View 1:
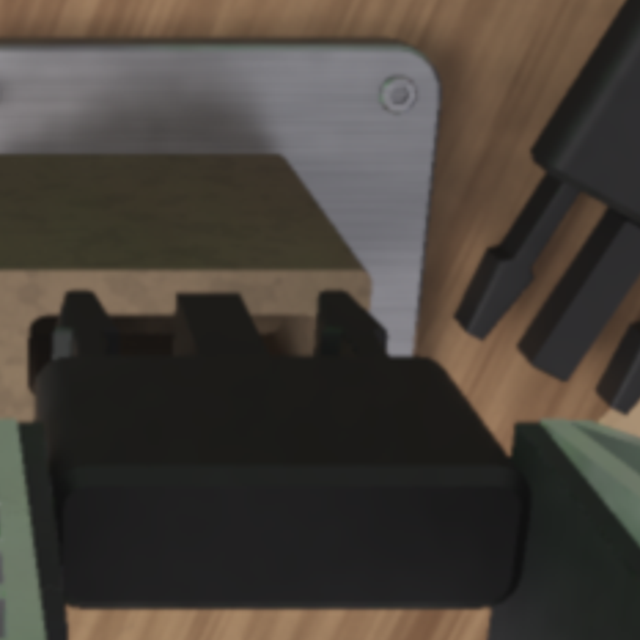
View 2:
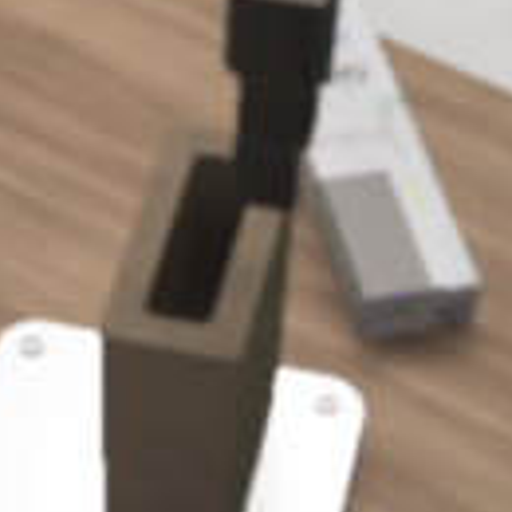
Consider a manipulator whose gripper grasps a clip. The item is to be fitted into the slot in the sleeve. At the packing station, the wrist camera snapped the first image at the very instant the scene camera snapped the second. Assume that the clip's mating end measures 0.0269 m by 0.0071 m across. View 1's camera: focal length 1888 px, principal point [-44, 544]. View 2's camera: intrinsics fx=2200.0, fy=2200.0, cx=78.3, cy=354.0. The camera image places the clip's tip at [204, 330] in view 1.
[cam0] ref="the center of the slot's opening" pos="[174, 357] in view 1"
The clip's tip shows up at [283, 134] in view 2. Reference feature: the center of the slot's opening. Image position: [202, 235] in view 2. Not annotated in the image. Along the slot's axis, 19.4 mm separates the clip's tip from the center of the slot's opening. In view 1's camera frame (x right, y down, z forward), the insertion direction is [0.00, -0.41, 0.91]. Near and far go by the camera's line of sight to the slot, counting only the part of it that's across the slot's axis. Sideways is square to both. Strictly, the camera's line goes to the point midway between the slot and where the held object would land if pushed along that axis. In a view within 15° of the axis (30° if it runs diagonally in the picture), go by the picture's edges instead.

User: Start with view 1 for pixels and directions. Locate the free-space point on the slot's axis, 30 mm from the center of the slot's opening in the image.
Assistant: [212, 473]
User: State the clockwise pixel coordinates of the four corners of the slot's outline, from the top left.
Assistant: [28, 315], [324, 315], [317, 399], [27, 399]
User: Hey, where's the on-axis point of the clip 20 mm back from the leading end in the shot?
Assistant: [236, 411]
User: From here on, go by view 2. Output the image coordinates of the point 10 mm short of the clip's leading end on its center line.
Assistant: [288, 69]
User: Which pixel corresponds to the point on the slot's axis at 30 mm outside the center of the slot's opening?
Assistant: [211, 51]
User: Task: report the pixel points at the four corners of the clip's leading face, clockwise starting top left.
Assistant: [274, 60], [333, 70], [292, 213], [230, 202]
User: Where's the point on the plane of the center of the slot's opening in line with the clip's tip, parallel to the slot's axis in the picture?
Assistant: [273, 249]
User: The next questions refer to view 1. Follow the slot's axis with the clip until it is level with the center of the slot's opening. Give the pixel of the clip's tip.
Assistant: [180, 268]
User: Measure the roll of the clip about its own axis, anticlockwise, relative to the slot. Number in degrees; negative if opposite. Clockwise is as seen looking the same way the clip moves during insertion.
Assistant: 0
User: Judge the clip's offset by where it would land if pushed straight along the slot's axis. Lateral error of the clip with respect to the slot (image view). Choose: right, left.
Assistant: Right
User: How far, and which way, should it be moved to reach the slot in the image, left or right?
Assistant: 3.4 mm left
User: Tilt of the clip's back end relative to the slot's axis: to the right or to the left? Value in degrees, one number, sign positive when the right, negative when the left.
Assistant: 0
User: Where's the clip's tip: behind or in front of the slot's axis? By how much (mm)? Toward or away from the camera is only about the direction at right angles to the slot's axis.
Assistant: 8.2 mm in front
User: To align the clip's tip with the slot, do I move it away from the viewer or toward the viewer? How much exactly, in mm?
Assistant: 8.2 mm away
